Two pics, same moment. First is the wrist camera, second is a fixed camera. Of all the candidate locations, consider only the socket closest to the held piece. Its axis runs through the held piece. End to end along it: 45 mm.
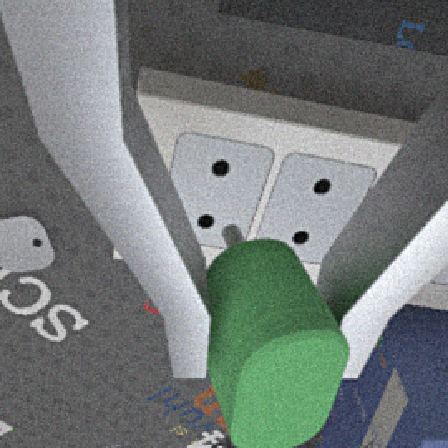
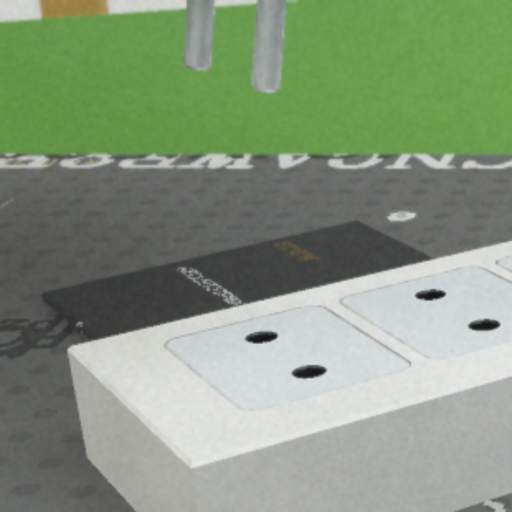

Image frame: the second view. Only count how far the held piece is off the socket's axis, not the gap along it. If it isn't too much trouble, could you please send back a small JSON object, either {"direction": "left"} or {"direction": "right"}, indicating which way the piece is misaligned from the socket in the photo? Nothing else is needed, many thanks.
{"direction": "left"}

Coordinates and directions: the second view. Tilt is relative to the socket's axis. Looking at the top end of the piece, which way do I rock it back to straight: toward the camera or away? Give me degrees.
Toward the camera, 4°

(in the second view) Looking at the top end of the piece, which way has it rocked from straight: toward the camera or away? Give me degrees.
Away from the camera, 4°

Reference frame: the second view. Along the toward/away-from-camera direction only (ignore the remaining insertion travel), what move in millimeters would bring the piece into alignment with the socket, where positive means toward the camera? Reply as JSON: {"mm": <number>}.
{"mm": 6}

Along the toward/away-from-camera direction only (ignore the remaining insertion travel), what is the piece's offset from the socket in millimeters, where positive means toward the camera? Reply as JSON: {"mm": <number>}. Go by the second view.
{"mm": -6}

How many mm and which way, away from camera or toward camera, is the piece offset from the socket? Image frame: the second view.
6 mm away from the camera.

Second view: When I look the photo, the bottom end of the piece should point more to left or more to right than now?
right
